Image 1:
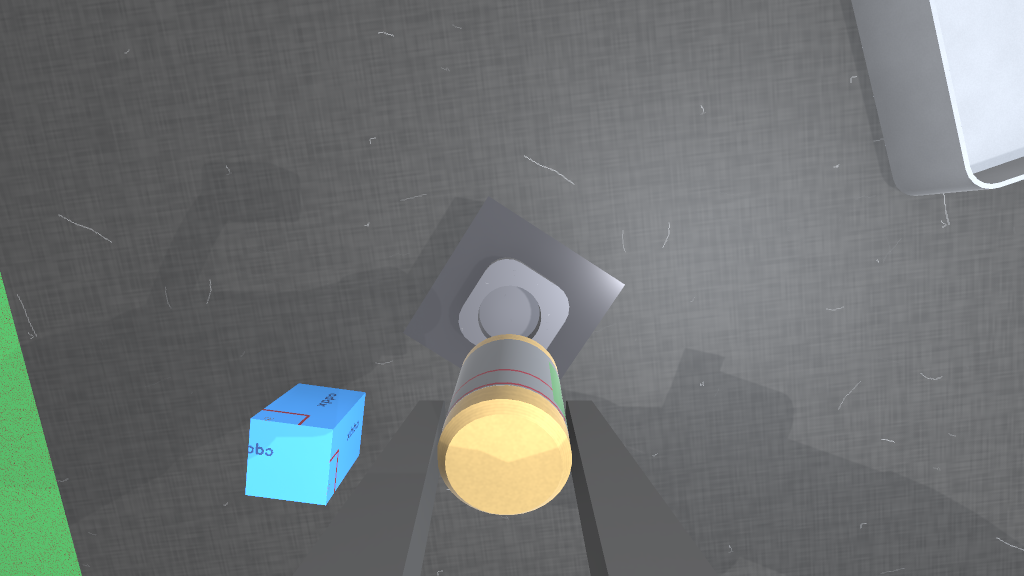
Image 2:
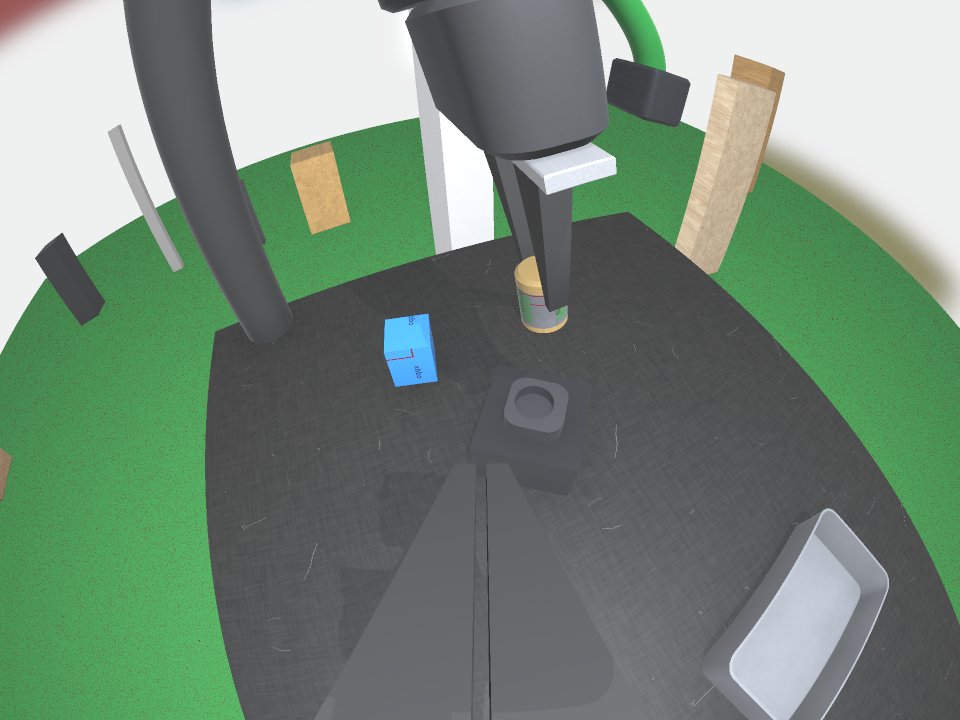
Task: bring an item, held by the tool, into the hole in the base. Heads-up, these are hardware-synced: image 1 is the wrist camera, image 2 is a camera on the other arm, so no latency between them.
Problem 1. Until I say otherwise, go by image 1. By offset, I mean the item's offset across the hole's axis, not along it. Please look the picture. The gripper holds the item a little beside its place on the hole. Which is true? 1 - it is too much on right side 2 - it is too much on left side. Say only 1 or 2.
2

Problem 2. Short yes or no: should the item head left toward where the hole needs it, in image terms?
No

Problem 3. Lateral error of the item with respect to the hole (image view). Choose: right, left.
Left

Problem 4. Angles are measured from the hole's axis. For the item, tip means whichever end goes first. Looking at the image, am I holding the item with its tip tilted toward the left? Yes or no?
No

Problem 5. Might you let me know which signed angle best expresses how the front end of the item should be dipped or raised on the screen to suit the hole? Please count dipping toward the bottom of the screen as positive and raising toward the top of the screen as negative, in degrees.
+8°
